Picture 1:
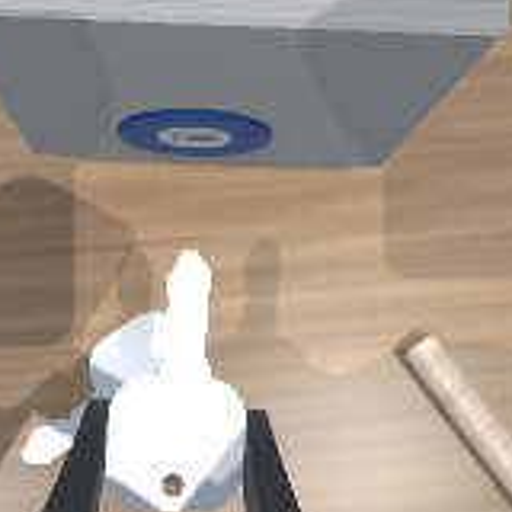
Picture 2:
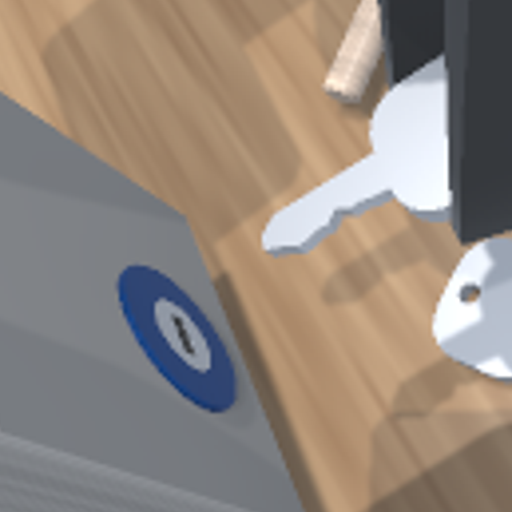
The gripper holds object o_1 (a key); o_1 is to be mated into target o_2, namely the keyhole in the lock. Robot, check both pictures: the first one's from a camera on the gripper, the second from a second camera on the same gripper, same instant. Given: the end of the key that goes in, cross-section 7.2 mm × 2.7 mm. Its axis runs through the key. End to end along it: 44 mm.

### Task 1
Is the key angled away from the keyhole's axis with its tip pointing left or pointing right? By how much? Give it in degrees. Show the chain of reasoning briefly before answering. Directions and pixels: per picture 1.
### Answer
Tip at [189, 252]
30 mm back along its center line: [176, 428]
If it were straight, that would be at [186, 429]
The difference has a component of 9.5 px left
At about 5.9 px/mm, that's 9.5 / 5.9 = 1.6 mm
Its tail end leans asin(1.6 / 30) = 3° that way, so its tip points right
=> Right, 3 degrees
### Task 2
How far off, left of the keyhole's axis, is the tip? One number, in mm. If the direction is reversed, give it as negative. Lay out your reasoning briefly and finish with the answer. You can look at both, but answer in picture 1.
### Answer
Tip at [189, 252], keyhole at [194, 137]
Gap along the axis ≈ 21.1 mm
Pushed straight in, it lands at [192, 127]
Its miss has a component of 2.8 px left
Scale that way ≈ 5.79 px/mm
Offset = 2.8 / 5.79 = 0.5 mm
=> 0.5
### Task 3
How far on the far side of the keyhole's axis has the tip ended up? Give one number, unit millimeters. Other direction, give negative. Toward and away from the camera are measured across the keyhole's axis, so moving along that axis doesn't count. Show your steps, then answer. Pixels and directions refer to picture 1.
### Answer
Picture 1: tip at [189, 252], keyhole at [194, 137]
Picture 2: tip at [267, 248], keyhole at [183, 335]
Let g be the gap along the axis, d the offset away from picture 1's camera, and s the offset to the right in picture 1
s ≈ -0.5 mm
In picture 1 it looks 18.7 mm out along the axis: 0.97 g + 0.26 d = 18.7
In picture 2 it looks -3.4 mm across the axis (down is positive): 0.59 d - 0.81 s = -3.4
Solving: g = 21.0 mm, d = -6.4 mm
=> -6.4
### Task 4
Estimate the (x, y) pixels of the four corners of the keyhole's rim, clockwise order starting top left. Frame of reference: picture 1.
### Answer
[173, 134], [216, 136], [216, 140], [173, 139]
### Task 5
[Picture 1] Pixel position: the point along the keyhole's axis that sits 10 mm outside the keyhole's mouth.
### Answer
[193, 194]
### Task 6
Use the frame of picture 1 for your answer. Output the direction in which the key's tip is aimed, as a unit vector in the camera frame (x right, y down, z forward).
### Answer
[0.07, -1.00, -0.03]
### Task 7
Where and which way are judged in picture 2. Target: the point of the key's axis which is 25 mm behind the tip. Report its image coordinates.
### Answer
[411, 159]
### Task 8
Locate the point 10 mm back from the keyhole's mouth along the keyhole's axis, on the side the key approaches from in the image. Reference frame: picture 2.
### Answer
[232, 301]
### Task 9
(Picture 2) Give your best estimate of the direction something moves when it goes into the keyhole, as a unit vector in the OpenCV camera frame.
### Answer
[-0.81, 0.52, 0.27]
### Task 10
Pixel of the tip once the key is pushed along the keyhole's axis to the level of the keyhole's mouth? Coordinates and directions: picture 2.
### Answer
[159, 325]
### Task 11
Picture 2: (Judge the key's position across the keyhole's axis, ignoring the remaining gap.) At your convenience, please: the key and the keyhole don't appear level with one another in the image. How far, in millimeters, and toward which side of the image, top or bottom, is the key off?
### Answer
Toward the top, 3.4 mm
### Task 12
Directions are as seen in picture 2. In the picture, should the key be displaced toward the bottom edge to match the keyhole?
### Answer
Yes
